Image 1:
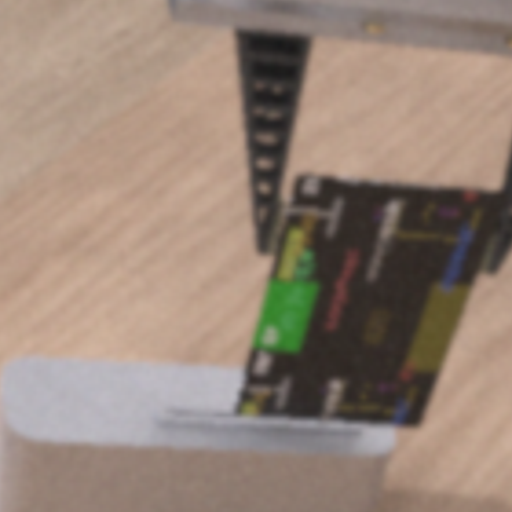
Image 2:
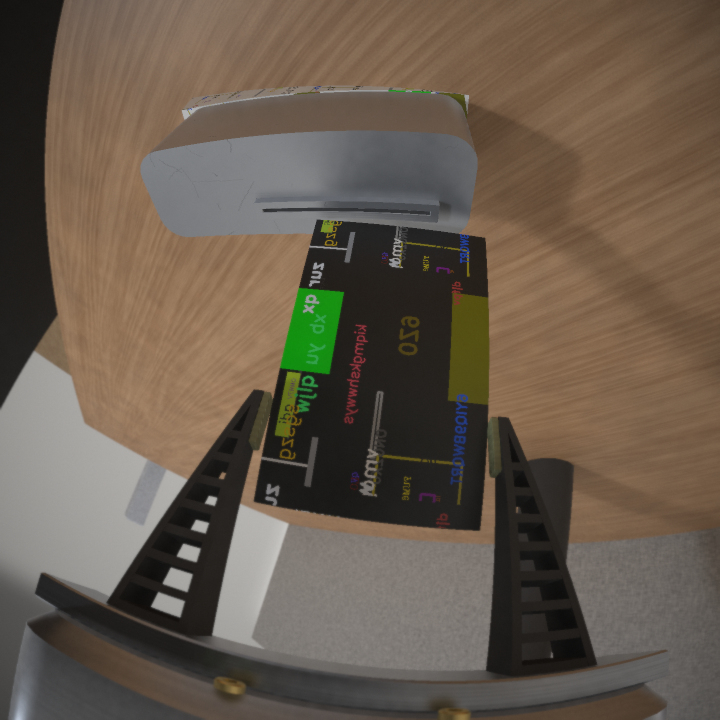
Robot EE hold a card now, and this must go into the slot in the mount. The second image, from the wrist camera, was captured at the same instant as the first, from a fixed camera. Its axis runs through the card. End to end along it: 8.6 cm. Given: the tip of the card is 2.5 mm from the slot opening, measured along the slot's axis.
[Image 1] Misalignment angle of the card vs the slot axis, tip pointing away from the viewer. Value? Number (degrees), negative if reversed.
10.4

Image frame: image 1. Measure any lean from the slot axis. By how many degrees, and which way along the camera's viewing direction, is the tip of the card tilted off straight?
10.4° away from the camera

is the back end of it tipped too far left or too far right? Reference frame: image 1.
right

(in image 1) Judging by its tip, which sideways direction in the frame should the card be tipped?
Right

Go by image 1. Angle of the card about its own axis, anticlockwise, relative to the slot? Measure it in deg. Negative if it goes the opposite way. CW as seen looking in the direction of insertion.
-3.1

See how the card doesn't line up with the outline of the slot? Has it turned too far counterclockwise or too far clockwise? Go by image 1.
clockwise

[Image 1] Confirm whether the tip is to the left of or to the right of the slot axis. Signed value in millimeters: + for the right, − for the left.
18.8

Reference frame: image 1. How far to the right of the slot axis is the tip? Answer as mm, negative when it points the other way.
18.8

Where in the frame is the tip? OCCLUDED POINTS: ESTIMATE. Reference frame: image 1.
(326, 421)

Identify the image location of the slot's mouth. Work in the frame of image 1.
(259, 416)

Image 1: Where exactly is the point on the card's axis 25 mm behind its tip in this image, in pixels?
(346, 358)

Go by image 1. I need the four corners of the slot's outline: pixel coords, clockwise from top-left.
(168, 410), (348, 419), (349, 422), (168, 413)

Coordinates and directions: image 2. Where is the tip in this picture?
(401, 227)

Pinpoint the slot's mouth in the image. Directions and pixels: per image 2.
(343, 210)

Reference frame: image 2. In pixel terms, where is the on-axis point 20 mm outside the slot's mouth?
(332, 250)

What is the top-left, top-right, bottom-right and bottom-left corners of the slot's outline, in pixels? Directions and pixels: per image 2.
(265, 209), (426, 211), (426, 215), (266, 212)

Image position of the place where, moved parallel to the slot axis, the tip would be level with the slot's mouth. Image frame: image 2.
(401, 222)

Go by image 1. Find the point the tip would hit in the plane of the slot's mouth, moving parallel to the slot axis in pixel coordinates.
(324, 428)
